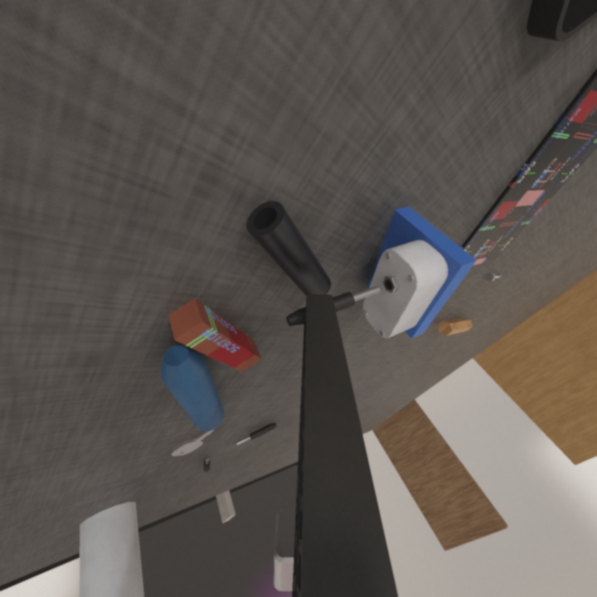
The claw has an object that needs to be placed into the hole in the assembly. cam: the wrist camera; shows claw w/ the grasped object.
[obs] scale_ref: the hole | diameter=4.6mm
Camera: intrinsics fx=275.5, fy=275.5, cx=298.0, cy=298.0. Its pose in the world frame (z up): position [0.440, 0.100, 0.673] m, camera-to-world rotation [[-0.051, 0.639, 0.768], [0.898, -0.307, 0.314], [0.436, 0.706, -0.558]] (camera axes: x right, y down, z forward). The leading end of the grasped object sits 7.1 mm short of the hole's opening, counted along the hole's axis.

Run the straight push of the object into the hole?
Yes. It's lined up and straight, so guide it straight in.
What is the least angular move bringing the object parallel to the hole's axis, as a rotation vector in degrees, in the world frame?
[0, 0, 0]
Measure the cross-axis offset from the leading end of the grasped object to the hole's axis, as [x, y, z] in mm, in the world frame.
[0.0, 0.0, -0.2]
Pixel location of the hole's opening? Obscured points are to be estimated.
(388, 284)
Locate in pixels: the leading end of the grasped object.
(378, 288)
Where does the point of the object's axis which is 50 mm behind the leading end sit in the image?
(295, 318)
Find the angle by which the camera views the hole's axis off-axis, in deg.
54°
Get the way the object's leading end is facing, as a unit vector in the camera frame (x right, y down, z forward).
[0.90, -0.30, 0.31]
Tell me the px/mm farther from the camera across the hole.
1.1
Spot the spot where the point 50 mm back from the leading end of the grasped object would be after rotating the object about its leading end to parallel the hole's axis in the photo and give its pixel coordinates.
(295, 319)
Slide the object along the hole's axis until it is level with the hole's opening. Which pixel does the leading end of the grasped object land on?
(388, 285)
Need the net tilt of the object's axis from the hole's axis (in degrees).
0°
